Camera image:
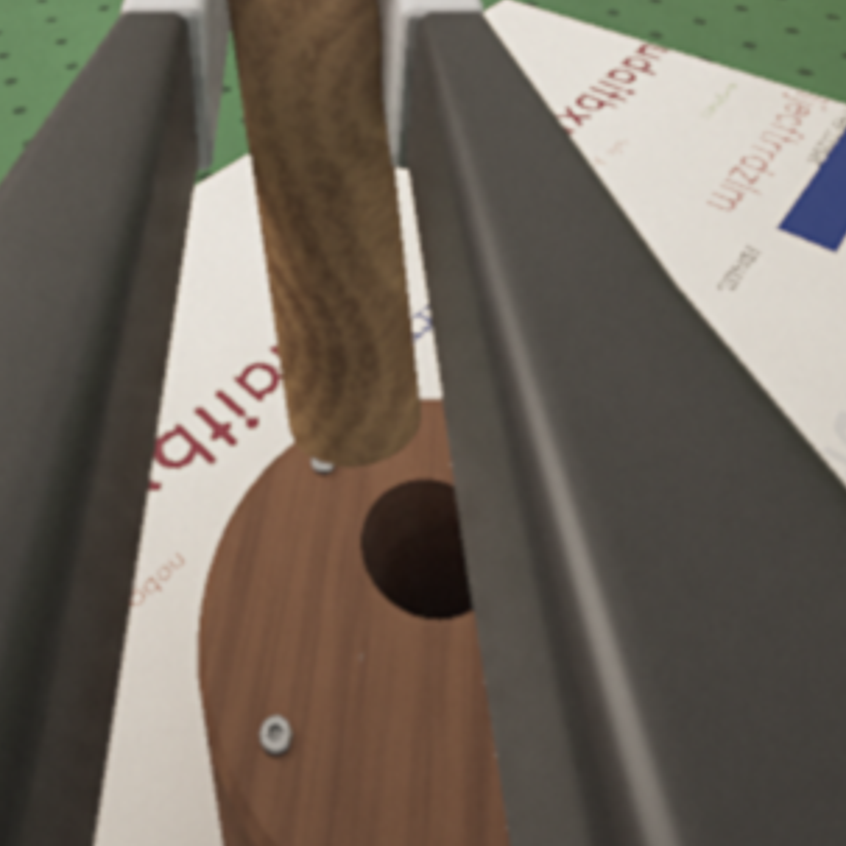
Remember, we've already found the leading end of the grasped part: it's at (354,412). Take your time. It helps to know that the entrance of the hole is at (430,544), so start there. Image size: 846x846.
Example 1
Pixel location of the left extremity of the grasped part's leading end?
(288,415)
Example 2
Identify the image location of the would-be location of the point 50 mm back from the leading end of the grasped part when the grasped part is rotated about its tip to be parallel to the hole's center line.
(341,76)
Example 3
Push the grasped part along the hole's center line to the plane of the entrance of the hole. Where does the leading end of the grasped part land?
(362,611)
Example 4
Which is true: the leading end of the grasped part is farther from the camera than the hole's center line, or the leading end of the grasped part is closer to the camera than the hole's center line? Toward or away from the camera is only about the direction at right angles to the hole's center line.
closer
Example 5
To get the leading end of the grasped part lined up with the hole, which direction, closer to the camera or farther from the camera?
farther
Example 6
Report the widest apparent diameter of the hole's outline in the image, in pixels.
148 px
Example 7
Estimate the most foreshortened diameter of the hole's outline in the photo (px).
134 px
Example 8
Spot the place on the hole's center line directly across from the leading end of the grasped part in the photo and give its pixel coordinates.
(430,351)
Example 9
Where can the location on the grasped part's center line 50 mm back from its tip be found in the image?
(309,49)
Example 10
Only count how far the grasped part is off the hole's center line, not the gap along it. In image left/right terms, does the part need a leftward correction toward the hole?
No
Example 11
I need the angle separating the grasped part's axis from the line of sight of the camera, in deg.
49°
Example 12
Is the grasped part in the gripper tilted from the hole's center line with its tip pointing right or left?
right
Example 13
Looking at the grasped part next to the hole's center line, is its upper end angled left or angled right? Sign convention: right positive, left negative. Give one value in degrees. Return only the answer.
-5
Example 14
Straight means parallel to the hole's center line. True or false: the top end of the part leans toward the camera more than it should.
False
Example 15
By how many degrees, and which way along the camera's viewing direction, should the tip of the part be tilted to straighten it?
9° away from the camera
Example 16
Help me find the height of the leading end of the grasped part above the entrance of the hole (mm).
39.6 mm
